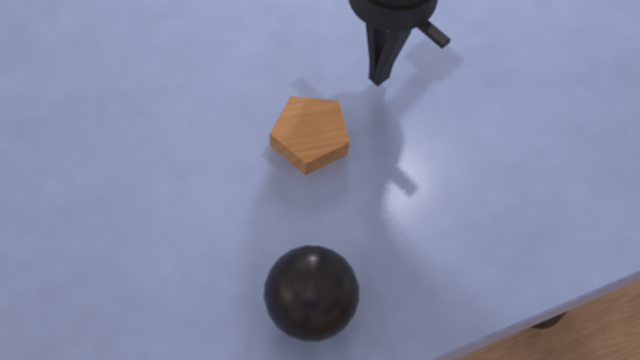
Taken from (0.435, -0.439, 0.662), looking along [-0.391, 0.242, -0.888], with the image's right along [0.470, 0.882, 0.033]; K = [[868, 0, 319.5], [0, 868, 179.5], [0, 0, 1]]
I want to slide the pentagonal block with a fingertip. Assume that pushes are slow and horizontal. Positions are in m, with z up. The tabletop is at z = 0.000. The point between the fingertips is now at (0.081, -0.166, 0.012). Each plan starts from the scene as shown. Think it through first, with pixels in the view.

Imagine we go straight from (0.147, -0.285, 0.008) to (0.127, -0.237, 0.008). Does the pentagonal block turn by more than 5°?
Center of mass: (310, 133)
Path: (294, 191) to (333, 150)
Looking along the push, its line passes 0.025 m right of the center of mass.
Pushing on the right turns it counterclockwise.
Answer: Yes.

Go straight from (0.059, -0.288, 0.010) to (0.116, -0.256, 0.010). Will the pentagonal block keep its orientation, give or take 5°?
Center of mass: (310, 133)
Path: (245, 112) to (308, 147)
Looking along the push, its line passes 0.013 m right of the center of mass.
Pushing on the right turns it counterclockwise.
Answer: No.

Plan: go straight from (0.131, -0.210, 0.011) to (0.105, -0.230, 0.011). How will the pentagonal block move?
Center of mass: (310, 133)
Path: (363, 140) to (328, 126)
Looking along the push, its line passes 0.013 m right of the center of mass.
Pushing on the right turns it counterclockwise.
Answer: It slides, and turns counterclockwise by about 15° (seen from above).
